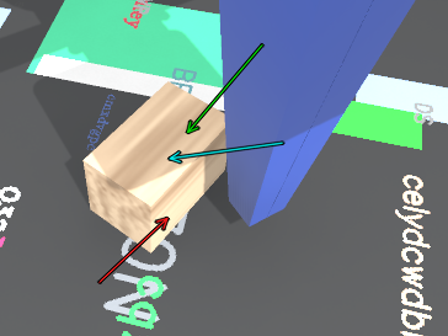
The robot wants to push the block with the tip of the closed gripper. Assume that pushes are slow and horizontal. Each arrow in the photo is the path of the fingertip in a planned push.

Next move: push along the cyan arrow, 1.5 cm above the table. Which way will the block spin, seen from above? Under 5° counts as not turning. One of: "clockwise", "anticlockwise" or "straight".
anticlockwise
